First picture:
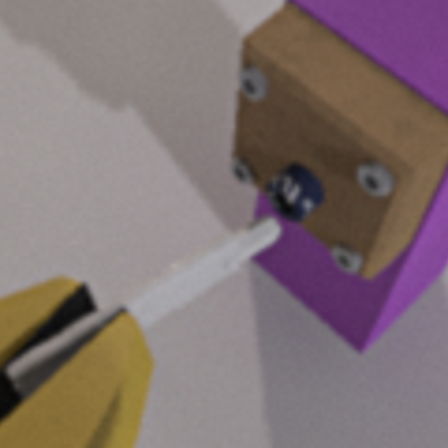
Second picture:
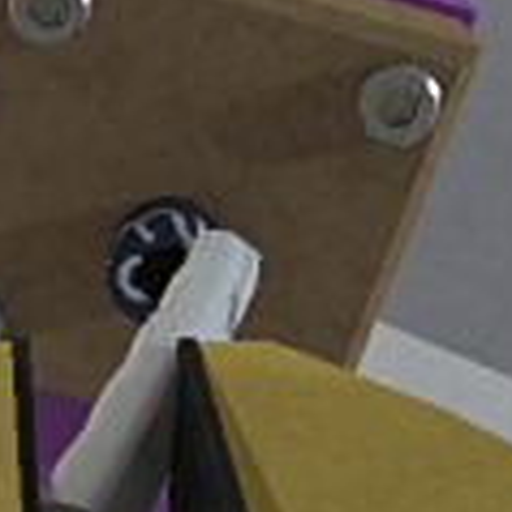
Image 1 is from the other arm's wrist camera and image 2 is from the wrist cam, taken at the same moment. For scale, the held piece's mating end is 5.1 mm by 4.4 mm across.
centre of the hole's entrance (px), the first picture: [283, 203]
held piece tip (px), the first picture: [274, 224]
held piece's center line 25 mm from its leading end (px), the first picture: [161, 295]
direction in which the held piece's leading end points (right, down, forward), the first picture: [0.83, -0.51, 0.21]
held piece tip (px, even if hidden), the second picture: [231, 260]
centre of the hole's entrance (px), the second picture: [166, 277]
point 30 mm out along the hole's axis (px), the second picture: [158, 428]
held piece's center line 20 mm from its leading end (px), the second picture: [186, 345]
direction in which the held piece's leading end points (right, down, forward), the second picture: [0.26, -0.42, 0.87]
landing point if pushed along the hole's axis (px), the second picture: [230, 231]
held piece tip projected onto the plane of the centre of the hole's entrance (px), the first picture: [300, 201]

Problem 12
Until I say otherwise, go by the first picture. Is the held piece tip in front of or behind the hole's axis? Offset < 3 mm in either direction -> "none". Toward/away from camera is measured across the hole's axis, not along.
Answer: in front

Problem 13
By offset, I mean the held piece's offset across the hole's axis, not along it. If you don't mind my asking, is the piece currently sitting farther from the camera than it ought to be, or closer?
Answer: closer

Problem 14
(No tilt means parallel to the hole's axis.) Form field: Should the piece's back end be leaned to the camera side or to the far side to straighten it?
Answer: The back end should be leaned 3.8° to the camera side.

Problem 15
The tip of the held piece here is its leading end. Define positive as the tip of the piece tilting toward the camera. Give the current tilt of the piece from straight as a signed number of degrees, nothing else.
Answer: 3.8

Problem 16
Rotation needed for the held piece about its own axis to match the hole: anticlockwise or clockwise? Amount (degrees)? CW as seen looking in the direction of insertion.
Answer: 10.0° clockwise

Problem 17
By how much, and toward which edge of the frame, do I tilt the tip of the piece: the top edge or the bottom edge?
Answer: 9.0° toward the top edge
